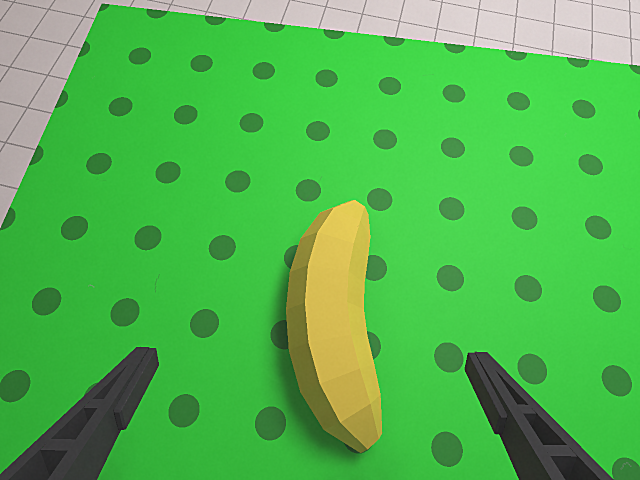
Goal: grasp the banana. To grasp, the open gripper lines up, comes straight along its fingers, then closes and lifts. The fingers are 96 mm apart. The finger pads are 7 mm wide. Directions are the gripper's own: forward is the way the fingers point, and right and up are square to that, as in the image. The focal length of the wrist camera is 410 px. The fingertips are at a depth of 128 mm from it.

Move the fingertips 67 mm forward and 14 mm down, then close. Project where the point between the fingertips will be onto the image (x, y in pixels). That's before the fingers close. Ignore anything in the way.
(313, 288)

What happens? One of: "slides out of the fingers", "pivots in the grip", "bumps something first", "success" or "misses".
success
